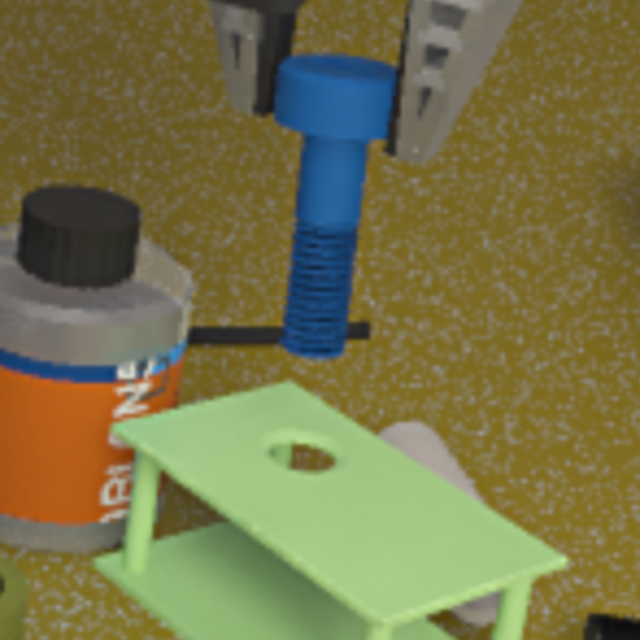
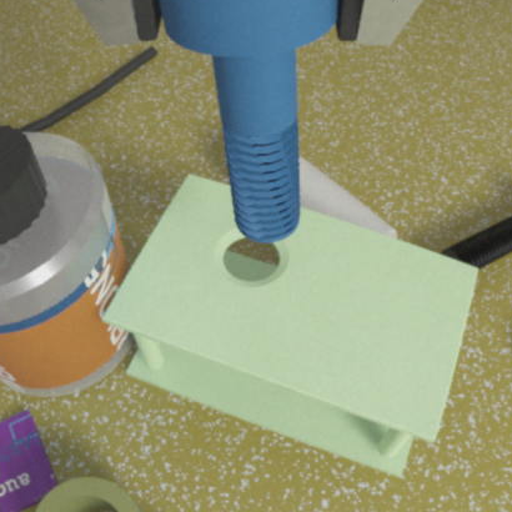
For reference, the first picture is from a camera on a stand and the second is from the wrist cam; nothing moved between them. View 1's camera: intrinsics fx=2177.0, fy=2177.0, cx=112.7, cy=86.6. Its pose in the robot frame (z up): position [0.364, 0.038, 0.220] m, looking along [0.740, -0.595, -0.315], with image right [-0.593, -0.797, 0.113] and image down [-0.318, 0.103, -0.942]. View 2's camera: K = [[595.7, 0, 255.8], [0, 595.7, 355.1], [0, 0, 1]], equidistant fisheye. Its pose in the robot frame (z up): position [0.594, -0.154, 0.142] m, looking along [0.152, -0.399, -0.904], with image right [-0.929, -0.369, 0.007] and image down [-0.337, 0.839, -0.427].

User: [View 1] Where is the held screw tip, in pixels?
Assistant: [312, 348]

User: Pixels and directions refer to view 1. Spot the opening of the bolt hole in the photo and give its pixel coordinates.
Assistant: [303, 451]

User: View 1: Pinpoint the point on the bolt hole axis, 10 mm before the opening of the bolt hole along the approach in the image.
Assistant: [310, 403]

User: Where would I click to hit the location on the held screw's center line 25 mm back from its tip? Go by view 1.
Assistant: [327, 215]

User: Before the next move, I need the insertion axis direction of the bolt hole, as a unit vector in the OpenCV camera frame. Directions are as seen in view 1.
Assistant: [-0.11, 0.94, 0.31]

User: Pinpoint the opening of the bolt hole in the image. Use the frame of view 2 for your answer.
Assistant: [251, 255]

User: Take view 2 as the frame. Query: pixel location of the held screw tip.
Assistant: [267, 219]

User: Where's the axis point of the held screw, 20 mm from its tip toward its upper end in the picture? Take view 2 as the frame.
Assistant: [260, 134]

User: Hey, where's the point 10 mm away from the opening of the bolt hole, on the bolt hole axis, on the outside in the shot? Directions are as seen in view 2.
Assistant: [251, 228]

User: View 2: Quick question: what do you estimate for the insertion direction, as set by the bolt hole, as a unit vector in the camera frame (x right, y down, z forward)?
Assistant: [-0.01, 0.43, 0.90]

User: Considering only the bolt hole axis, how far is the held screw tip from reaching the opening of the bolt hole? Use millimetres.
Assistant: 25.8 mm

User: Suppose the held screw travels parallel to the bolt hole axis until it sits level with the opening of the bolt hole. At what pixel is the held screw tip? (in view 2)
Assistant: [264, 293]

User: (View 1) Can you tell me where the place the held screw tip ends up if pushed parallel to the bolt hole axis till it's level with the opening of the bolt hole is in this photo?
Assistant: [292, 476]

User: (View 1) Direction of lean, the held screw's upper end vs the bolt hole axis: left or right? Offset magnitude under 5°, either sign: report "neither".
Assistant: neither

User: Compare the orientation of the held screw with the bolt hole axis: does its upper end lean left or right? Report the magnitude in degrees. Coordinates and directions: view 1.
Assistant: 2.4° left

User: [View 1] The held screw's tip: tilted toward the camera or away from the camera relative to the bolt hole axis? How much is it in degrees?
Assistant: 5.4° toward

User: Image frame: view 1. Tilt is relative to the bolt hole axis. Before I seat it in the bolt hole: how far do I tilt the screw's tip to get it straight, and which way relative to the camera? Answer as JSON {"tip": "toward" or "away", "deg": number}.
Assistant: {"tip": "away", "deg": 5.4}

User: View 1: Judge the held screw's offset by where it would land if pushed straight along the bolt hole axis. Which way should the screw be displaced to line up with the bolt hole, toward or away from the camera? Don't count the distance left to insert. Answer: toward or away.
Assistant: away

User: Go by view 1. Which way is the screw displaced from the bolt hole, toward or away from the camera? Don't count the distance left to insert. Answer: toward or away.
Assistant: toward

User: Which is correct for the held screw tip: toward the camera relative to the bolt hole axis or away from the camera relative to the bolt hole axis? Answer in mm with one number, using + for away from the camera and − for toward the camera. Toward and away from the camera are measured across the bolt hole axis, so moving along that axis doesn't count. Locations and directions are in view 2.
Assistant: -10.1

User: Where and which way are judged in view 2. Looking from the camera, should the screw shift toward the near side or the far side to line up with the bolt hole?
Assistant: Far side
